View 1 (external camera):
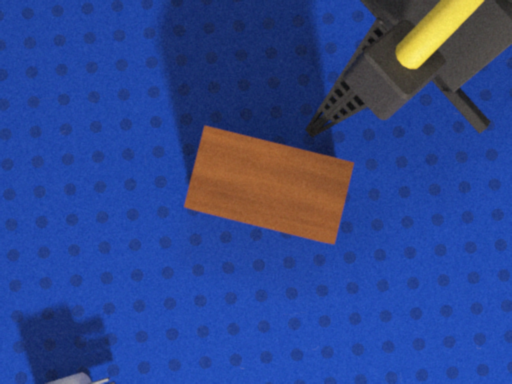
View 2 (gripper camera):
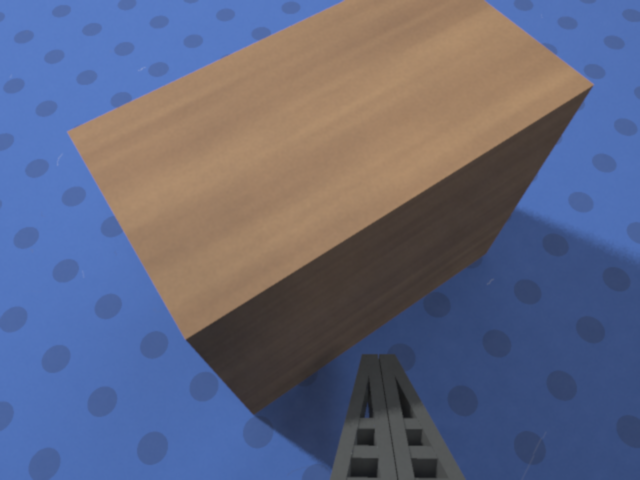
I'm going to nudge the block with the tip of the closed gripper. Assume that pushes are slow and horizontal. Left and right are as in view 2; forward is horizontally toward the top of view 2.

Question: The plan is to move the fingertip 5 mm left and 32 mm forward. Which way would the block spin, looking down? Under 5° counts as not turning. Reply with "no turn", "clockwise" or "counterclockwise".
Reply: no turn
